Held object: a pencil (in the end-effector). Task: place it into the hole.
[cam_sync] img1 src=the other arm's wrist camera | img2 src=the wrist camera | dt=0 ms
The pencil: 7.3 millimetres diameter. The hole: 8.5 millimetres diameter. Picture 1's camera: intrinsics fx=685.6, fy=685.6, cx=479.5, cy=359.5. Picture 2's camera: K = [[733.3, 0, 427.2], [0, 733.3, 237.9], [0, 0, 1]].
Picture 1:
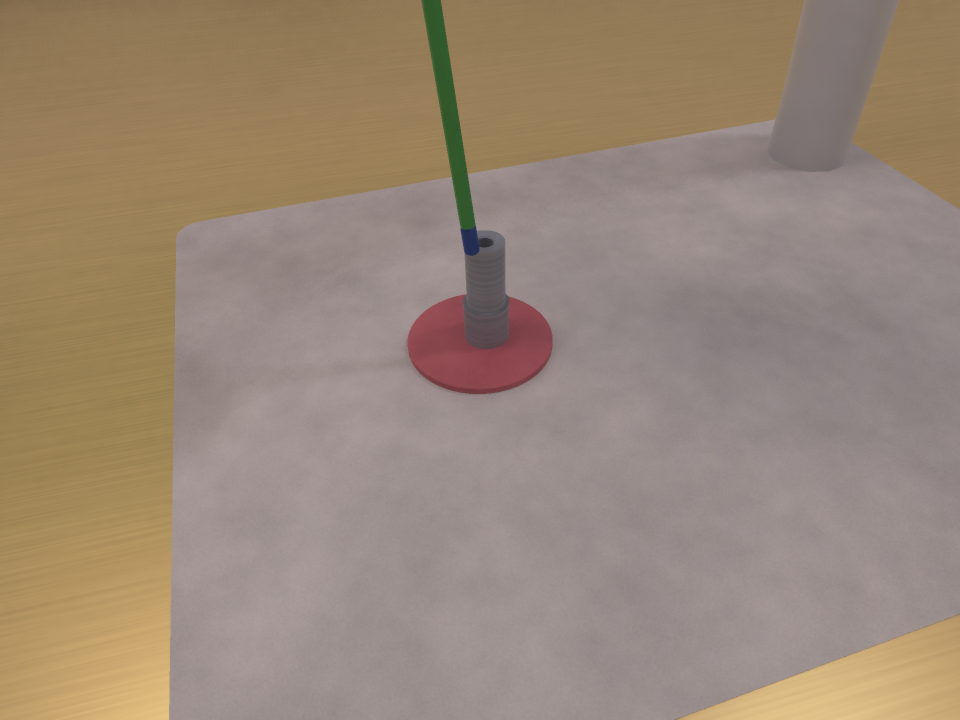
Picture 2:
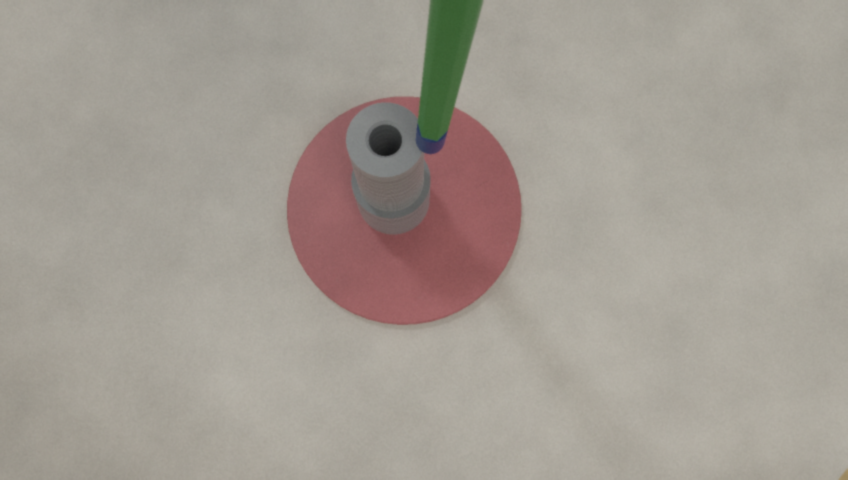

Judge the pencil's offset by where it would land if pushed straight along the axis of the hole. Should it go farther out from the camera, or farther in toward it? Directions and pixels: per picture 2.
Farther out from the camera, 1.1 mm.
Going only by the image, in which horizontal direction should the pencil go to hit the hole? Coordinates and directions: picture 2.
Leftward
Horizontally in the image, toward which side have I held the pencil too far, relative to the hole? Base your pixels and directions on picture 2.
The right.
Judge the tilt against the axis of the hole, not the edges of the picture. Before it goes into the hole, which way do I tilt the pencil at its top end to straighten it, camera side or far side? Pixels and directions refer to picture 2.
Far side
